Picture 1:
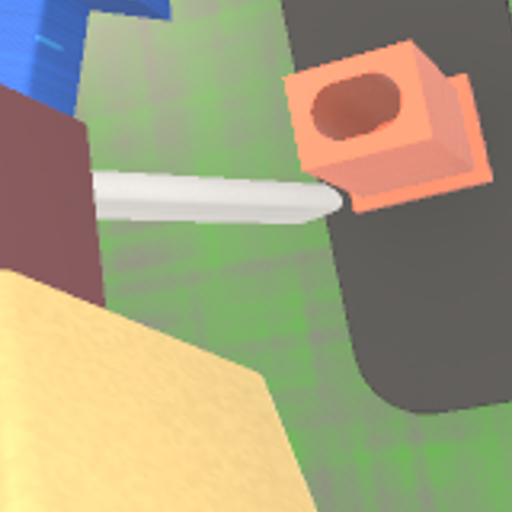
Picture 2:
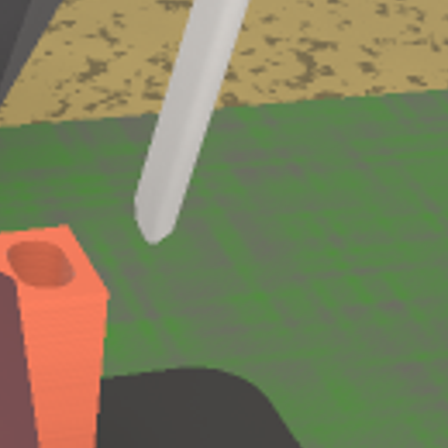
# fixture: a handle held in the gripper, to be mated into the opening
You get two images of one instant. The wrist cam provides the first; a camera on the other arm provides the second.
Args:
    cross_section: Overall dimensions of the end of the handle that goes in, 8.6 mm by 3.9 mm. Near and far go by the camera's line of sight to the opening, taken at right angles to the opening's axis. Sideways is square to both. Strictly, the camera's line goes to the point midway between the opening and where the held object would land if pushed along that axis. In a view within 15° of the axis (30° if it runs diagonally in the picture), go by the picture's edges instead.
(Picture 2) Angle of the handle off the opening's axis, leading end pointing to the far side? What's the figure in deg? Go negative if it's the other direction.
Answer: 19
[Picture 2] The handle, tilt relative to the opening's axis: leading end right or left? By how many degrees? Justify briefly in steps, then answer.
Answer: Leading end at (148, 230)
30 mm back along its center line: (192, 90)
If it were straight, that would be at (168, 44)
The difference has a component of 26.8 px right
At about 7.3 px/mm, that's 26.8 / 7.3 = 3.7 mm
Its rear end leans asin(3.7 / 30) = 7° that way, so its leading end points left
Answer: 7° left
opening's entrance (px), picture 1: (355, 106)
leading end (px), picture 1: (327, 205)
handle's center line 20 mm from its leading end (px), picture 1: (238, 201)
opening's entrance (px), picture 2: (40, 263)
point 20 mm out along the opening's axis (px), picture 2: (47, 146)
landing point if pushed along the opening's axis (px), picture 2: (144, 270)
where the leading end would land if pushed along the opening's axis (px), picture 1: (341, 210)
